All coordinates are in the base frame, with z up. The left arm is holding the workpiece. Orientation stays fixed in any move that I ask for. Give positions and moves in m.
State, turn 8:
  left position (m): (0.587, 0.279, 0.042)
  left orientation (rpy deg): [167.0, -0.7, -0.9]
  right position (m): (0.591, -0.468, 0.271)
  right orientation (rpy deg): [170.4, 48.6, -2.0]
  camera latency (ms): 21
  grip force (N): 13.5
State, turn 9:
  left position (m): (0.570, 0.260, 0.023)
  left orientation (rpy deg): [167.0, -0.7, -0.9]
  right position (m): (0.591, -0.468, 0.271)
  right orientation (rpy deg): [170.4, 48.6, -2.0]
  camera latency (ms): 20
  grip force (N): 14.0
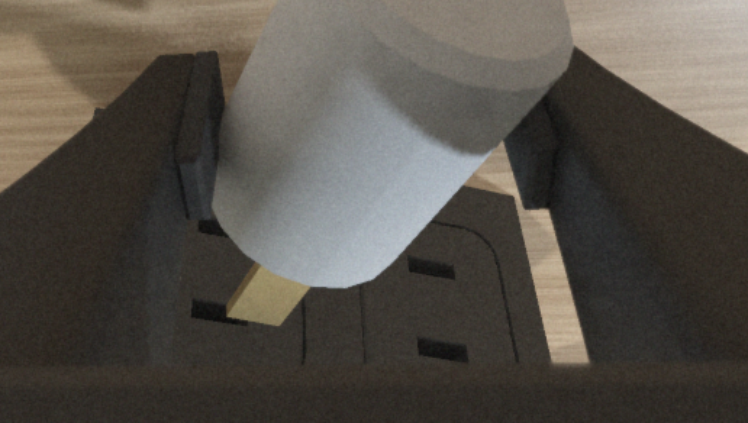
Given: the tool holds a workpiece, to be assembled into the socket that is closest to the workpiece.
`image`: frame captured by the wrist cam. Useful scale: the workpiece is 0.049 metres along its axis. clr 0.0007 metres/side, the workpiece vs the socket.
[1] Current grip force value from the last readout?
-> 14.0 N
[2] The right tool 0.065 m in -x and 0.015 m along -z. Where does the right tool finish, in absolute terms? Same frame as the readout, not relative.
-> (0.526, -0.468, 0.256)
